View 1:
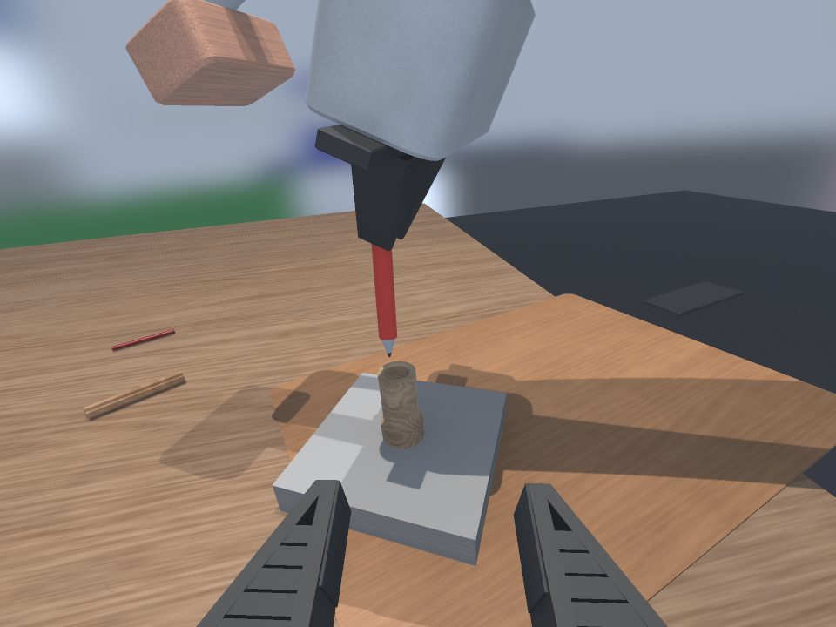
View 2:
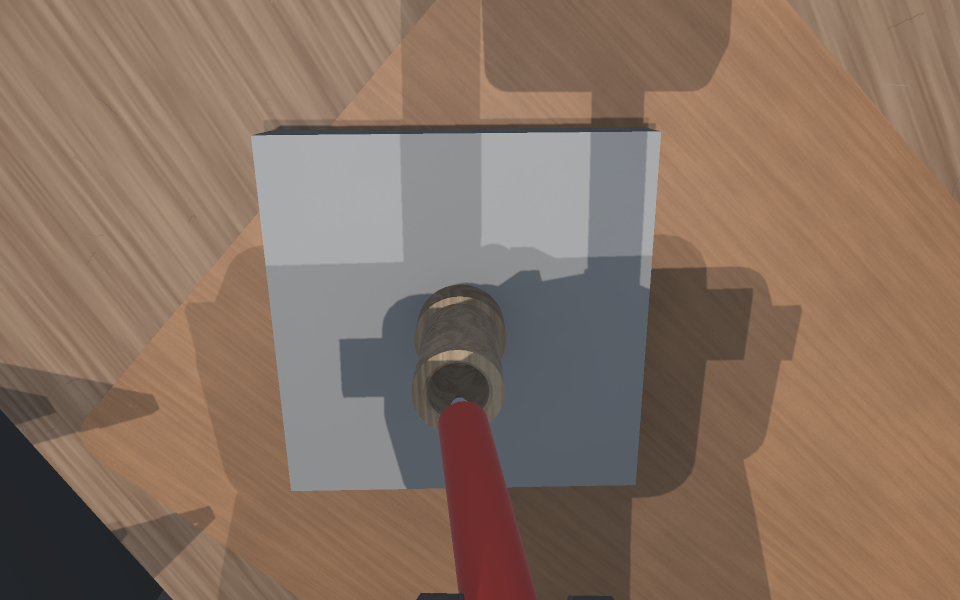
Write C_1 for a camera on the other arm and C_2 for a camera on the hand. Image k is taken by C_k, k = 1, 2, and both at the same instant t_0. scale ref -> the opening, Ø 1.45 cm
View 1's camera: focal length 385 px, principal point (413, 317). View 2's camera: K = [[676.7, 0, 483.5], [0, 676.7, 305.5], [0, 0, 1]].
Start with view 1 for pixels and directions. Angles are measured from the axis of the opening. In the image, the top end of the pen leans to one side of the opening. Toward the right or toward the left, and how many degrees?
Toward the right, 2.4°
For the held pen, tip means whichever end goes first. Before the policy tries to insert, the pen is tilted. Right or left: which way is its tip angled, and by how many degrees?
Left, 2.4 degrees
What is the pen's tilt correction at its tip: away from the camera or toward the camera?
The tip needs 5.5° away from the camera.
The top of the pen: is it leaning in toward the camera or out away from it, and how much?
Out away from the camera, 5.5 degrees
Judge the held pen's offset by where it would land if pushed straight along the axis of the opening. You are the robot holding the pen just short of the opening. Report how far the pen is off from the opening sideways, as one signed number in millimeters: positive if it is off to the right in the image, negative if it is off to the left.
-2.9 mm
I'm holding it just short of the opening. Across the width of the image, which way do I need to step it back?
To the right.
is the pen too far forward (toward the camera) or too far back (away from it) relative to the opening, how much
too far back, 1.6 mm
